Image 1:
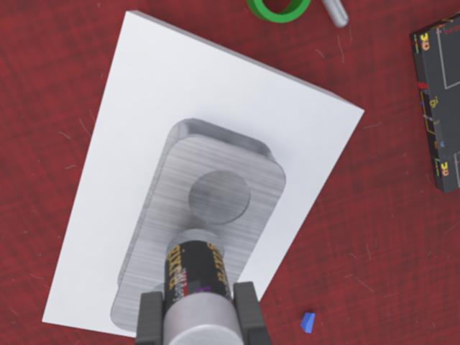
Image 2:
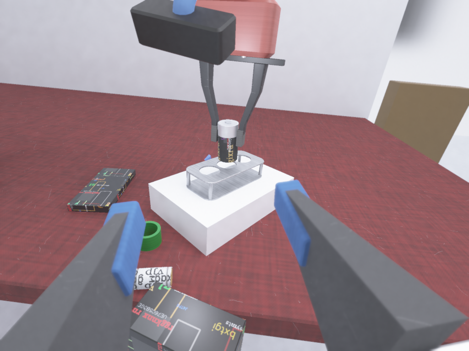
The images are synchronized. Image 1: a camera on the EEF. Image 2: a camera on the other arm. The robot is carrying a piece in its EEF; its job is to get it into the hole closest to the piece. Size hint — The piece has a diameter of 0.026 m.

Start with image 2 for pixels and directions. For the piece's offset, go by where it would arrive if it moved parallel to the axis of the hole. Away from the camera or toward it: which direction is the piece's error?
Toward the camera.
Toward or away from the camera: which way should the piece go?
Away from the camera
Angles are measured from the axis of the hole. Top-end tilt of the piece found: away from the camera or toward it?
The top end is tilted 3° toward the camera.
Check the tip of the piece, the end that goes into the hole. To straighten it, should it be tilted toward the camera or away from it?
Toward the camera
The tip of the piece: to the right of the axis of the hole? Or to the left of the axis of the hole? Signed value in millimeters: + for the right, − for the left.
0.8
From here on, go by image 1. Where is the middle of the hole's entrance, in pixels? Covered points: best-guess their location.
[195, 253]
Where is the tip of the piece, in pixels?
[193, 265]
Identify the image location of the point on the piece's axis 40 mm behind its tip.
[202, 334]
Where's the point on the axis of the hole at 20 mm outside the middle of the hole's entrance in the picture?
[197, 283]
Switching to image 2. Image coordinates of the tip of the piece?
[227, 158]
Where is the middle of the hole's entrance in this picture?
[226, 164]
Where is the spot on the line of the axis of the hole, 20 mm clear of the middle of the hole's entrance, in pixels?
[227, 150]
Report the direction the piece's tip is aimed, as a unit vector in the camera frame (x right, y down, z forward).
[-0.03, 0.86, 0.52]
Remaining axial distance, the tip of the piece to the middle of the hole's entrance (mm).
8.8 mm
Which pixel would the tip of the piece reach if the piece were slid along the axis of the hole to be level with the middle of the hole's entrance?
[227, 164]
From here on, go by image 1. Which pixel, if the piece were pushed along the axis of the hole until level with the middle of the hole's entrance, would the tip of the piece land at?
[193, 252]
